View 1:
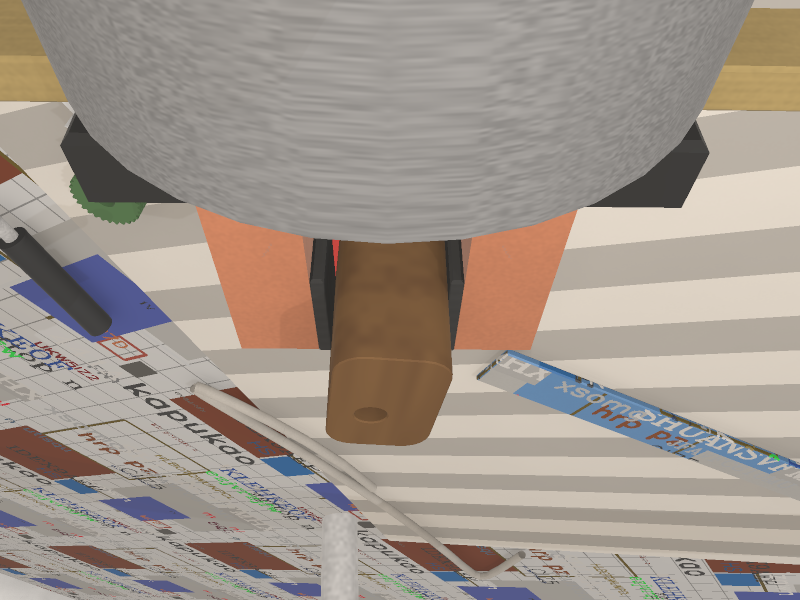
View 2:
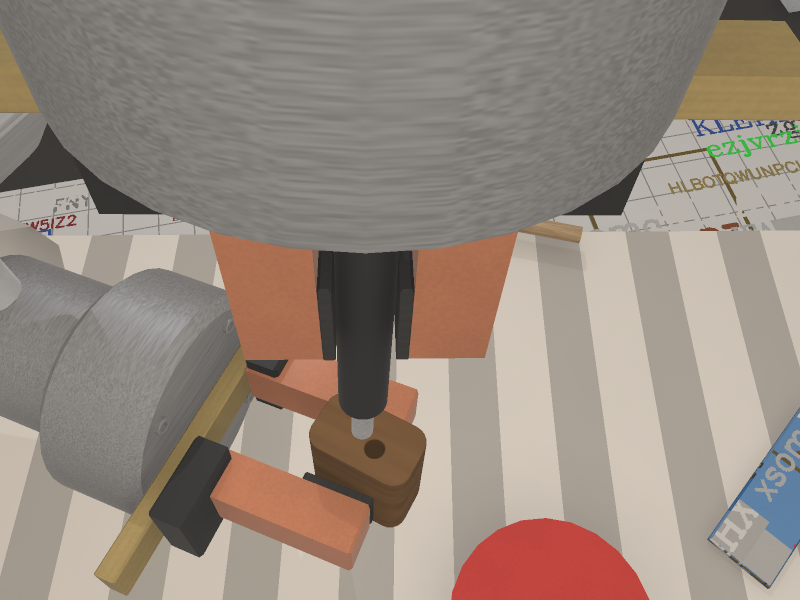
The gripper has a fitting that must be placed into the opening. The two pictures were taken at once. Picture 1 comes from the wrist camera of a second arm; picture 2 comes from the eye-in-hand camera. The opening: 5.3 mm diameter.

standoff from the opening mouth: 17 mm
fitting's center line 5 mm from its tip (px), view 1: (339, 554)
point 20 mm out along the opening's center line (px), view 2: (375, 411)
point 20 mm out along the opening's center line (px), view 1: (367, 543)
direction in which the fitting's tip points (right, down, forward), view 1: [-0.05, -0.81, 0.59]
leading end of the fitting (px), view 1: (339, 518)
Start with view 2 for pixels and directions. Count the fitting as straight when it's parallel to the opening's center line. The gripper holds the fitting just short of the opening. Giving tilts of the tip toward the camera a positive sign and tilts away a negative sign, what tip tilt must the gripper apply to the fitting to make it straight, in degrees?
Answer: -2°
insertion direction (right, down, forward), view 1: [-0.01, -0.81, 0.59]
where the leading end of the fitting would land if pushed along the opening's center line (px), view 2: (362, 460)
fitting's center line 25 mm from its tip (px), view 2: (363, 370)
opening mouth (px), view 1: (370, 415)
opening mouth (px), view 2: (374, 448)
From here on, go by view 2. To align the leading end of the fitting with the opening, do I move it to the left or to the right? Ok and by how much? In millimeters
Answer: 3 mm right
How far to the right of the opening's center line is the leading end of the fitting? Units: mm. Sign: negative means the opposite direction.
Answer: -3
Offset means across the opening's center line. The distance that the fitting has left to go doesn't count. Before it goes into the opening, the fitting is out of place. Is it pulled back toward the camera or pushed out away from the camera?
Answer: Pulled back
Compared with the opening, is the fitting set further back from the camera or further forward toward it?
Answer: Further forward
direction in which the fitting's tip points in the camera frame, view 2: [-0.06, 0.63, 0.77]
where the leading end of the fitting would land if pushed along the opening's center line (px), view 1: (345, 410)
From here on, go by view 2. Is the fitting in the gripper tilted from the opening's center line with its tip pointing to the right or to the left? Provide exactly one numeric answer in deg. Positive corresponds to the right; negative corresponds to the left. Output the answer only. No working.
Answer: -1
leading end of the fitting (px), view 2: (362, 430)
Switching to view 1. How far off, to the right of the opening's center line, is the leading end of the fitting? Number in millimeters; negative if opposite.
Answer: -4
